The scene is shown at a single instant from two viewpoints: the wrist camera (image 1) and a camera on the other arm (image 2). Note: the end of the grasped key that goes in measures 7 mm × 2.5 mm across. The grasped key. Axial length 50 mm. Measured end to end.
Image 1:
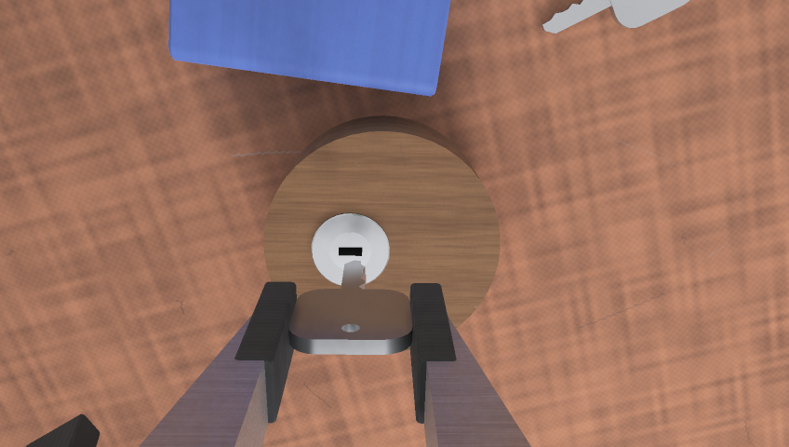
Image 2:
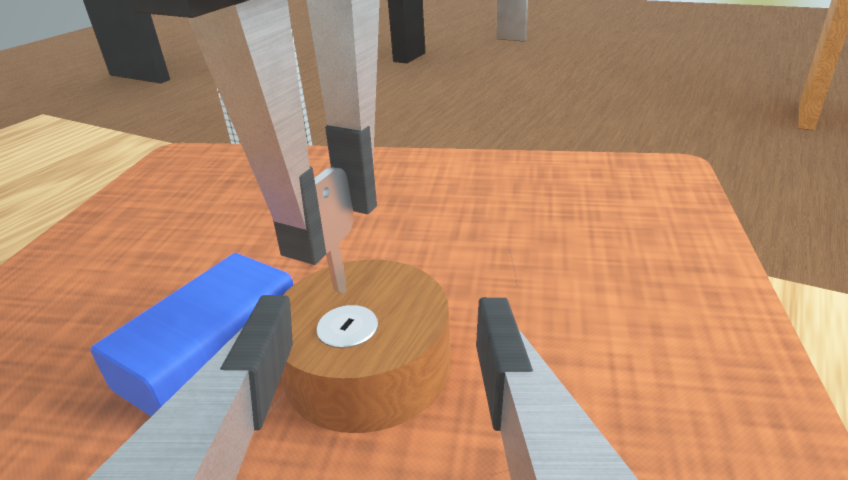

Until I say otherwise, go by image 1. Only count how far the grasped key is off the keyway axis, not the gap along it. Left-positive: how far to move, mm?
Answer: 2.4 mm
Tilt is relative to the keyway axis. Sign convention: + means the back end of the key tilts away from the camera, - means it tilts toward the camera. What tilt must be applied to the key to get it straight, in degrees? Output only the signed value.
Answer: +2
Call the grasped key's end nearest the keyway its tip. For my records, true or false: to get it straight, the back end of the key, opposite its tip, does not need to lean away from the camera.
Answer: False
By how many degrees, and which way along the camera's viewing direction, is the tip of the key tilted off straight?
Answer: 2° away from the camera
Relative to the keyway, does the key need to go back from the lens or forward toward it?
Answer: Back from the lens, 1.8 mm.
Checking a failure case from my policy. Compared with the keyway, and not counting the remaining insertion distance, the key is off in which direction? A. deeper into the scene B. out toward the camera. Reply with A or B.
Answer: B
